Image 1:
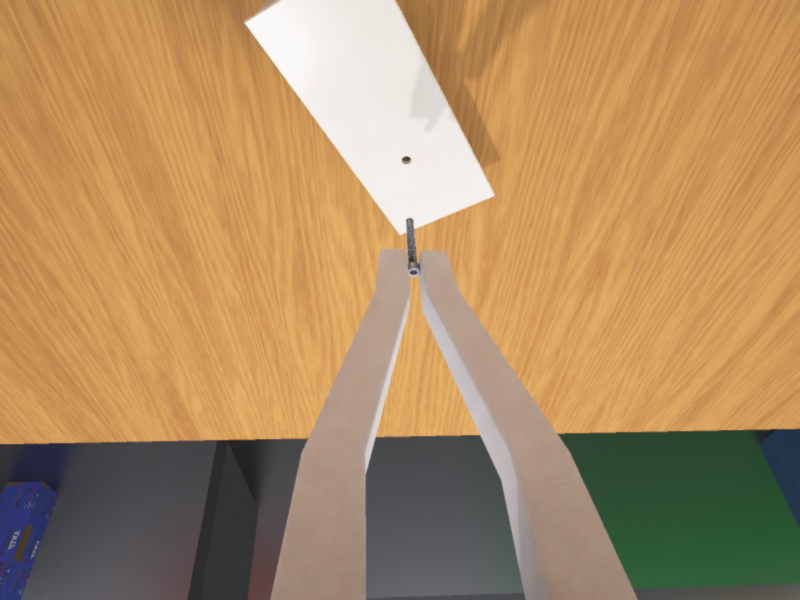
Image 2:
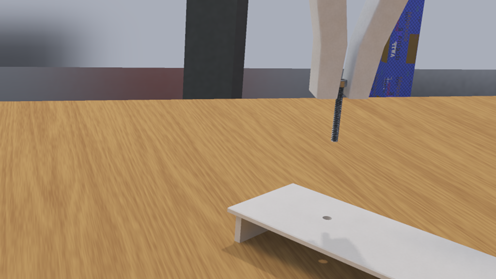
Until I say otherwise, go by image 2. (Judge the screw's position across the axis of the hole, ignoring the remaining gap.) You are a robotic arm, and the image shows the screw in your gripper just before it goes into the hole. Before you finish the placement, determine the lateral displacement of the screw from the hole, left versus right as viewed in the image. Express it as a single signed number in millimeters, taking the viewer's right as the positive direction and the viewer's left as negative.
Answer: -0.7 mm

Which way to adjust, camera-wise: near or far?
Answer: Near.

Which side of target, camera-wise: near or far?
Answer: Far.
